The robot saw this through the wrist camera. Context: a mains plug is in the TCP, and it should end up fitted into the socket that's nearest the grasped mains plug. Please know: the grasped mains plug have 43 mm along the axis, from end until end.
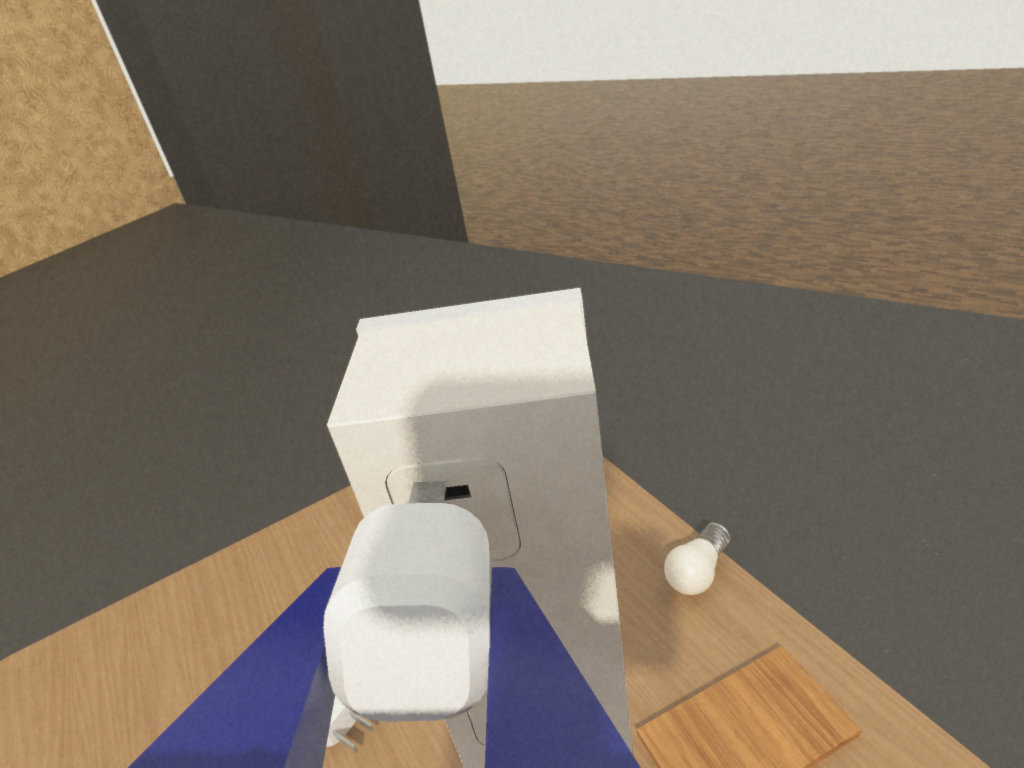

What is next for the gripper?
Tilt the mains plug's tail end 17 degrees away from the viewer, pivoting on its tip. Turn it 9 degrees anticlockwise, as seen from its tail end. Shift the mains plug 0.0049 m to the right and 0.0023 m away from the viewer. Then guide it straight in.
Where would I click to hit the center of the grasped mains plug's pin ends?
(431, 513)
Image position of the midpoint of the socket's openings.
(455, 515)
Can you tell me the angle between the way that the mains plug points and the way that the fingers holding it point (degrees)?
17
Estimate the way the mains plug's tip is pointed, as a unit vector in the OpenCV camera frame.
[-0.03, -0.30, 0.95]
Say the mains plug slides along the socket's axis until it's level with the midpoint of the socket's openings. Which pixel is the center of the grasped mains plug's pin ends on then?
(432, 505)
